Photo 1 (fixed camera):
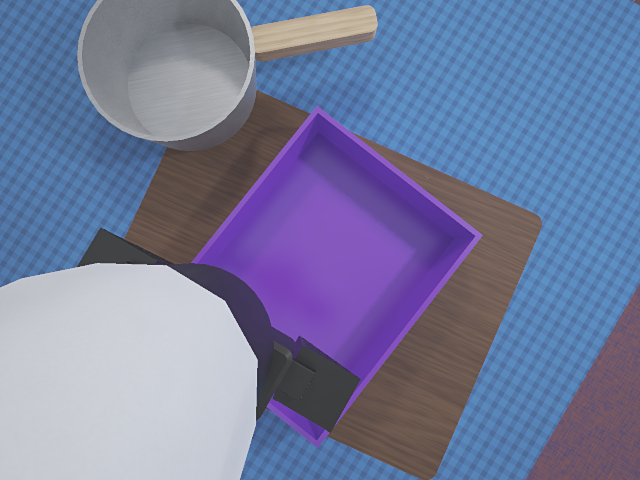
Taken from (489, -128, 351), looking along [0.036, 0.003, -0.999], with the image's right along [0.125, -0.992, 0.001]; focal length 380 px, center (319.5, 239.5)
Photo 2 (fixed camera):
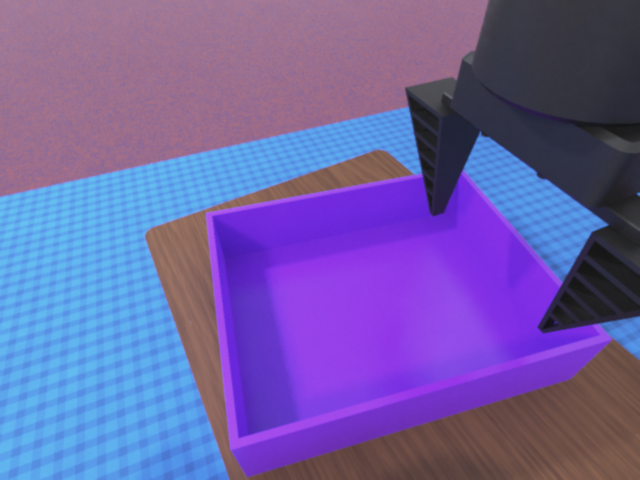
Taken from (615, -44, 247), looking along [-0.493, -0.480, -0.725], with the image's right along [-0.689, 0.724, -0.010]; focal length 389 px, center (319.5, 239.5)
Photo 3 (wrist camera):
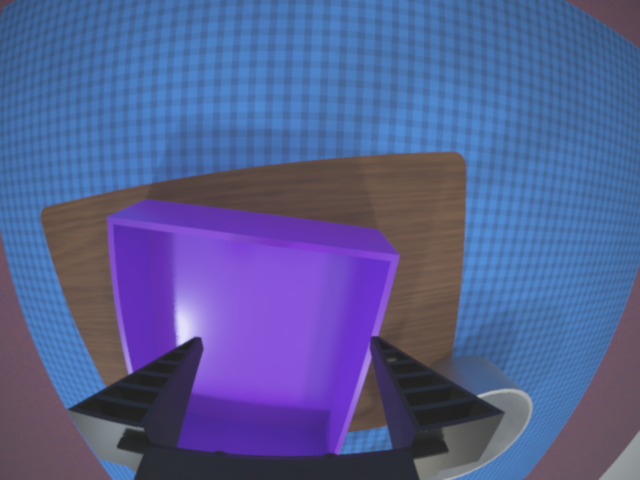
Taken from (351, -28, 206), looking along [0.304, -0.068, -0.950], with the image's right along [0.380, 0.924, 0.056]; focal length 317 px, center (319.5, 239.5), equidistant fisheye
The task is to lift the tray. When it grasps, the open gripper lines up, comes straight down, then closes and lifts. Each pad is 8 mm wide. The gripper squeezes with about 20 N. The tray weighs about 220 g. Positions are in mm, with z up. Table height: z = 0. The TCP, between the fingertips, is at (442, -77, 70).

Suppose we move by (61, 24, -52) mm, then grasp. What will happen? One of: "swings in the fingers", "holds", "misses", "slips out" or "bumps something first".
holds
